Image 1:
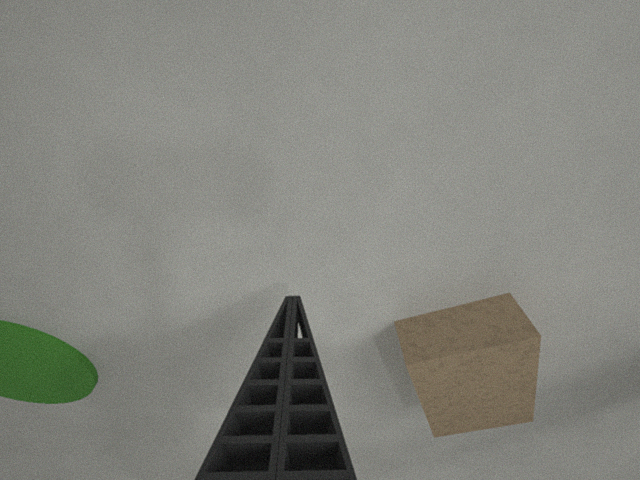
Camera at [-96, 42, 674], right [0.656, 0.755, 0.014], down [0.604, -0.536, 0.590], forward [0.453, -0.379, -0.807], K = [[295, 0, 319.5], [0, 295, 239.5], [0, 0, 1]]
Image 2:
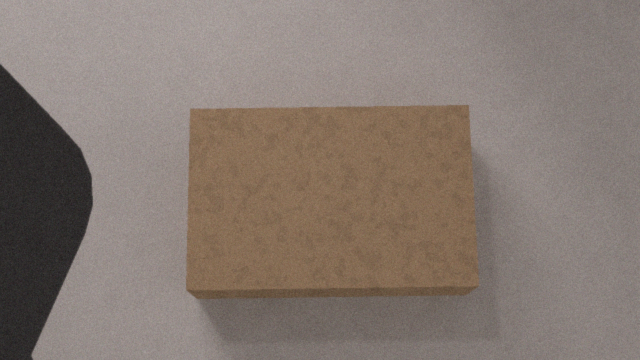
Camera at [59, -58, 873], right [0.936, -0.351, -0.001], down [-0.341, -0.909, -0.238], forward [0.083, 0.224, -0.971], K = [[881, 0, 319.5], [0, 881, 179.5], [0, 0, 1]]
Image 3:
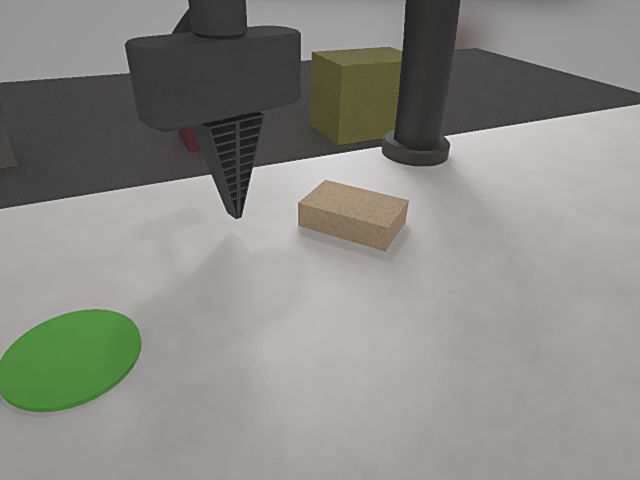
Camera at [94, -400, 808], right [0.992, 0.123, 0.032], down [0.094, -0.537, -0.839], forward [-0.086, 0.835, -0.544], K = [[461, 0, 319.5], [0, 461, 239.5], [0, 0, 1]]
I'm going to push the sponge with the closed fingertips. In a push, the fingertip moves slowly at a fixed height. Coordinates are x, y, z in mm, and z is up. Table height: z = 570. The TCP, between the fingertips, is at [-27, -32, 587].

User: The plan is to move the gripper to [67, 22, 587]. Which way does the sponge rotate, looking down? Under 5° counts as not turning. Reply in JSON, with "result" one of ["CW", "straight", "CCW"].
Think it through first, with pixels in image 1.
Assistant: The push goes from [293, 308] to [496, 351].
In image 1, it goes mostly right.
The center of mass is at [467, 374]. Projected to the push's height, it's at [470, 380].
The push's line passes above the center of mass.
Pushing right, above the center of mass, turns it clockwise.
Answer: {"result": "CW"}
